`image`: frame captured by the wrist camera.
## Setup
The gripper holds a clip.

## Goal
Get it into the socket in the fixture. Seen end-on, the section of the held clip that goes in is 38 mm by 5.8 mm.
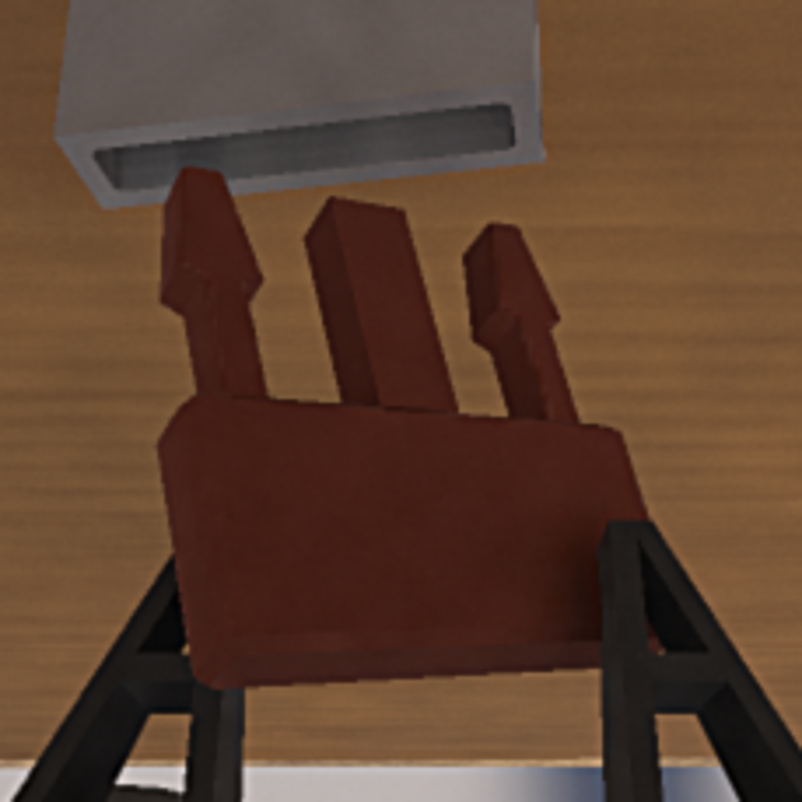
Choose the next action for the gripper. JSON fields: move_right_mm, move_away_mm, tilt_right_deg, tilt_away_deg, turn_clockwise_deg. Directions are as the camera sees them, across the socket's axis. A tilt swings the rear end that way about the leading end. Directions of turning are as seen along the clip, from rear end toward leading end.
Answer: {"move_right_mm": -4.7, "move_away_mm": -1.7, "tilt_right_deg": -12, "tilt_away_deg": 4, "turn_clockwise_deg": -39}
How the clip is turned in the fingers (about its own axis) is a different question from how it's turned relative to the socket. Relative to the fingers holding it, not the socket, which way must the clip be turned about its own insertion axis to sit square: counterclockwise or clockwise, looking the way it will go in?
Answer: Counterclockwise
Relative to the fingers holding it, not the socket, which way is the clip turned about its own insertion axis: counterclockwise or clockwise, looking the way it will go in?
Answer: Clockwise
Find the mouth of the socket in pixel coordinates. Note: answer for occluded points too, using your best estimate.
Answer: (302, 149)
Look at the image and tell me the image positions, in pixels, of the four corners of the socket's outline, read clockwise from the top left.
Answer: (88, 150), (510, 101), (517, 148), (115, 192)
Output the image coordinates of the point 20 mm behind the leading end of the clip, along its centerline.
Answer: (399, 407)
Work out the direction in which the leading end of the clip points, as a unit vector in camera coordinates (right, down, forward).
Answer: [-0.22, -0.90, 0.38]
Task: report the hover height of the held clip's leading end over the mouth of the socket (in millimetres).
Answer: 6
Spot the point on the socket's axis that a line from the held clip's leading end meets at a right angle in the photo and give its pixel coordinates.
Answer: (300, 205)
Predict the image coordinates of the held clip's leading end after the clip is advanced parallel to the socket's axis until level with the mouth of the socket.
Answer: (353, 164)
